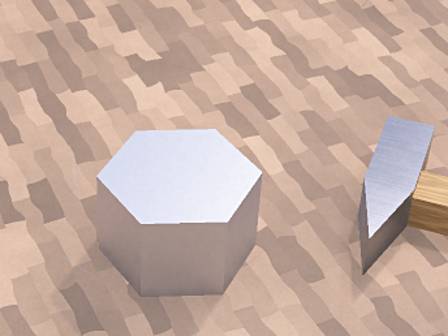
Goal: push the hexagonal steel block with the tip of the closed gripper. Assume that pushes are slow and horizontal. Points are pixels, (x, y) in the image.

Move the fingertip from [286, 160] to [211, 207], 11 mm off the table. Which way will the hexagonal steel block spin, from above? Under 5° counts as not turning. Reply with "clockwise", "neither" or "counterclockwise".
neither
